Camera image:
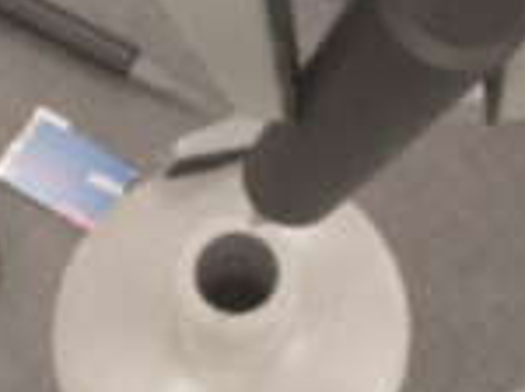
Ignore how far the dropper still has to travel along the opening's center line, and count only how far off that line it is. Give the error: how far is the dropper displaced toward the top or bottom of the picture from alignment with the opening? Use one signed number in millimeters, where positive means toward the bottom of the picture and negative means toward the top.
-4 mm
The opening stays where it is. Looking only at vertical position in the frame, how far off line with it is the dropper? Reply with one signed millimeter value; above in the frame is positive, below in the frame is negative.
+4 mm
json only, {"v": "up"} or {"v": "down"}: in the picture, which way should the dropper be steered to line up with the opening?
{"v": "down"}
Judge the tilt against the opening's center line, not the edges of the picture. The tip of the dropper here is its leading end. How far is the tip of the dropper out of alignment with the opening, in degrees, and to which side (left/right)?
7 degrees, left
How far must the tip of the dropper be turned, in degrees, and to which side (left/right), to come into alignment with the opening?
7 degrees, right
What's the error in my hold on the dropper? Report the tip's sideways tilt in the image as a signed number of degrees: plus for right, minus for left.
-7°
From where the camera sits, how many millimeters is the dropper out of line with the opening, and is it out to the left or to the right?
2 mm, to the right
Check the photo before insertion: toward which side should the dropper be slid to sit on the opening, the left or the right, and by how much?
The left, 2 mm
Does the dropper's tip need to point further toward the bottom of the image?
Yes
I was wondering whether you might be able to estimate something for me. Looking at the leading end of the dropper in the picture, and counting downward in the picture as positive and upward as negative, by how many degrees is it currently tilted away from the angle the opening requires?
-5°
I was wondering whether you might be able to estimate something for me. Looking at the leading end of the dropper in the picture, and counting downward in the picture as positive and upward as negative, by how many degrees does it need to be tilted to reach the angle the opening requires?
+5°
